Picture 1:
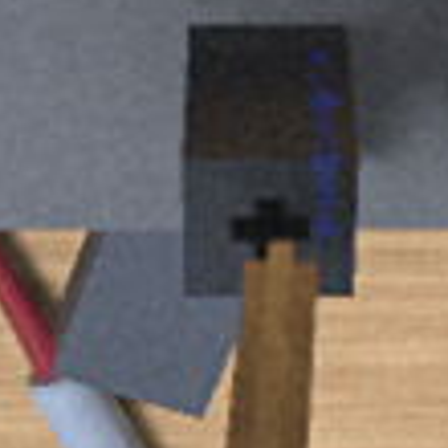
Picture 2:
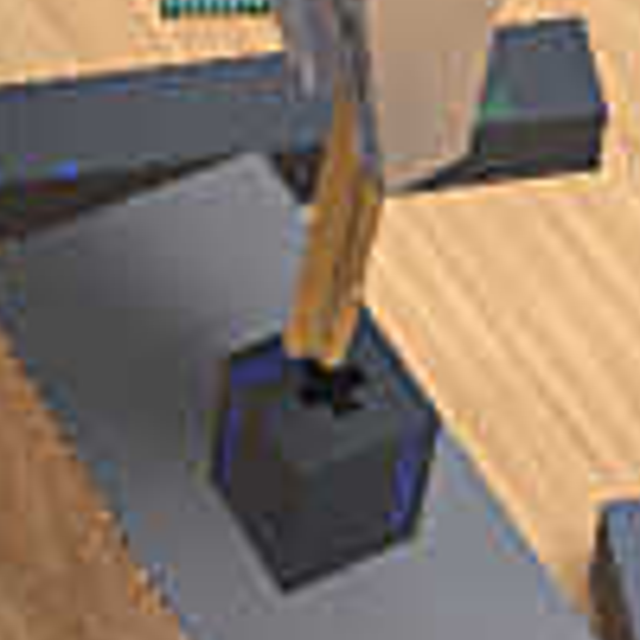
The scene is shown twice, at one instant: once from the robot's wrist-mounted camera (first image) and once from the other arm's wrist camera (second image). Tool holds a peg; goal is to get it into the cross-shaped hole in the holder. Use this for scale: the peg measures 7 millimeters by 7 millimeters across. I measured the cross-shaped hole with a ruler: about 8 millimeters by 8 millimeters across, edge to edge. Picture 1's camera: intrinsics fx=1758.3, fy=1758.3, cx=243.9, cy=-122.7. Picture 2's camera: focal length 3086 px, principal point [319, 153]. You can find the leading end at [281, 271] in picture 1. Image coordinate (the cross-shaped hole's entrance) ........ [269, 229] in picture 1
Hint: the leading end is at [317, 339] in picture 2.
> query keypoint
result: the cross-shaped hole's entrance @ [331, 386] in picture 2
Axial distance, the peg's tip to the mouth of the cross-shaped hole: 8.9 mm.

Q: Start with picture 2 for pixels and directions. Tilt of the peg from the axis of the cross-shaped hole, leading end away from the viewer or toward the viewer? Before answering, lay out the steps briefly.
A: If it were straight, the peg would be seen about 36° from end-on
It's seen about 33° from end-on
Its tail end leans 36 - 33 = 3° toward the viewer, so its leading end points away from the viewer
So: Away
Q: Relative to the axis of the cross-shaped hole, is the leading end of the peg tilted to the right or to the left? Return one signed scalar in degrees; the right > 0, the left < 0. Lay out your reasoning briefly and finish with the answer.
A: Leading end at [317, 339]
30 mm back along its center line: [354, 180]
If it were straight, that would be at [343, 164]
The difference has a component of 13.6 px to the right
At about 10.09 px/mm, that's 13.6 / 10.09 = 1.3 mm
Its tail end leans asin(1.3 / 30) = 2° that way, so its leading end points to the left
So: -2
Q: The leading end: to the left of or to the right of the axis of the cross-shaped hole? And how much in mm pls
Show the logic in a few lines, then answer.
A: Leading end at [317, 339], cross-shaped hole at [331, 386]
Gap along the axis ≈ 8.9 mm
Pushed straight in, it lands at [310, 386]
Its miss has a component of 21.2 px to the left
Scale that way ≈ 9.17 px/mm
Offset = 21.2 / 9.17 = 2.3 mm
So: Left, 2.3 mm
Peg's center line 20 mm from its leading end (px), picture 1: [269, 424]
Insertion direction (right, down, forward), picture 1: [0.00, -0.46, 0.89]
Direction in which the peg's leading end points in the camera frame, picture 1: [0.07, -0.47, 0.88]
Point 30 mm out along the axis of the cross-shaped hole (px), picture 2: [358, 218]
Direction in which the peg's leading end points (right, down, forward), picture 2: [-0.12, 0.57, 0.81]
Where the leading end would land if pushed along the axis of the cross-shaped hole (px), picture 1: [279, 212]
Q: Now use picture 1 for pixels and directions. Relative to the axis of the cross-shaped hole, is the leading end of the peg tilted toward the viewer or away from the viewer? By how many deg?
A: 0 degrees
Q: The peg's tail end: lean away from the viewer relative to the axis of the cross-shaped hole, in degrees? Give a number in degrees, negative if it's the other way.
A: 0
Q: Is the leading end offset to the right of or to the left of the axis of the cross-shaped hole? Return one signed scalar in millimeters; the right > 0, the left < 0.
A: 1.1
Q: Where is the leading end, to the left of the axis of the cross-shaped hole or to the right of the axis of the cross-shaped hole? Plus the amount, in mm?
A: Right, 1.1 mm
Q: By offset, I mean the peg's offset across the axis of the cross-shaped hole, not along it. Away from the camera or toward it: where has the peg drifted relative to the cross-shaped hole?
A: Toward it
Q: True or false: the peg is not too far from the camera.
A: True
